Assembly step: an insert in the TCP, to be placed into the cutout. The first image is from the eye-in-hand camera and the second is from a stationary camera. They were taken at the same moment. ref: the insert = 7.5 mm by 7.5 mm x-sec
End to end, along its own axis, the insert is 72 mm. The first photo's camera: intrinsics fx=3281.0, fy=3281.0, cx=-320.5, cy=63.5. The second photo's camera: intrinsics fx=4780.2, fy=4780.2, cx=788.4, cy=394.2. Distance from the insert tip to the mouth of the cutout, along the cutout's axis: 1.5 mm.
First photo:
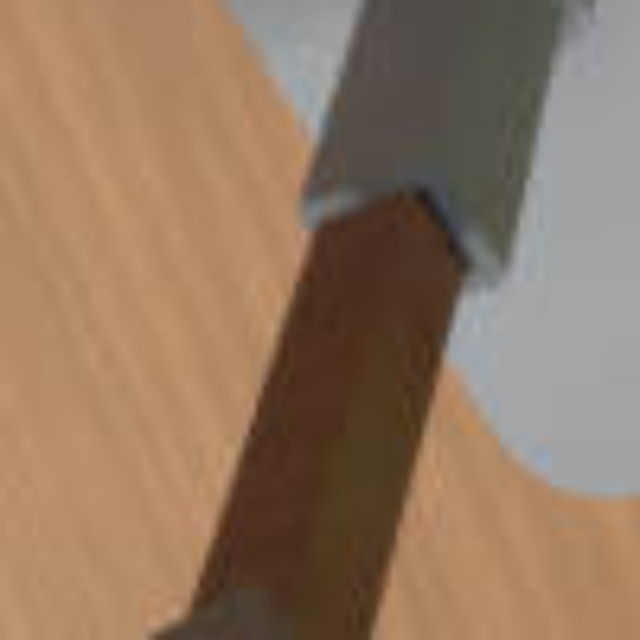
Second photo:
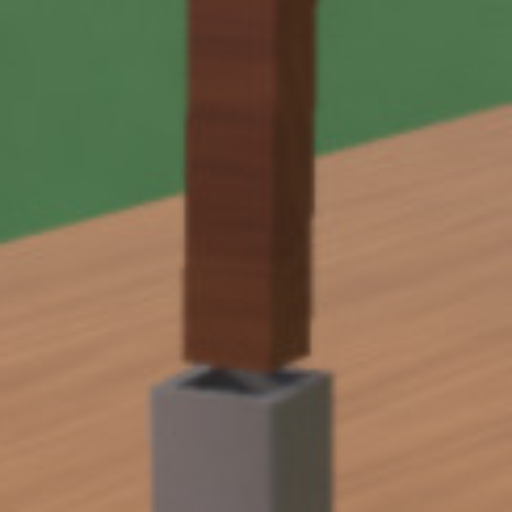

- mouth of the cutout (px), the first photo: (400, 244)
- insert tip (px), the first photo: (391, 246)
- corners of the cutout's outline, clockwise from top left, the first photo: (324, 218), (424, 183), (477, 270), (377, 303)
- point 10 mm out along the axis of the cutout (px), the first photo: (378, 328)
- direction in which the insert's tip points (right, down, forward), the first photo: [0.33, -0.49, 0.81]
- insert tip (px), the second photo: (246, 359)
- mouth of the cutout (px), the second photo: (242, 380)
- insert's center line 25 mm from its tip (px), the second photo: (252, 42)
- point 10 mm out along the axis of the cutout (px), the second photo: (240, 255)
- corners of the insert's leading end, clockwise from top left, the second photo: (182, 362), (225, 345), (310, 355), (269, 373)
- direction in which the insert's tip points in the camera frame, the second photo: [-0.04, 0.98, 0.22]
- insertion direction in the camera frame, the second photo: [-0.02, 0.97, 0.24]
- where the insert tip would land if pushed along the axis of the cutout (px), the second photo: (247, 378)
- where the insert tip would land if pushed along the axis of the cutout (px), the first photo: (394, 234)
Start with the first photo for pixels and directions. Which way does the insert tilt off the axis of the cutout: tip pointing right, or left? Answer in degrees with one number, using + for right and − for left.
+1
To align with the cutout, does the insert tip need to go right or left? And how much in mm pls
right, 0.6 mm
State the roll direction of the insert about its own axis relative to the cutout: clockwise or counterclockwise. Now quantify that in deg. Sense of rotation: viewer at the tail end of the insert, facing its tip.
0°
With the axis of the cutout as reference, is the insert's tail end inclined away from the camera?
no
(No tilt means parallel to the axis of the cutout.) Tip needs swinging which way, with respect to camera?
Toward the camera.
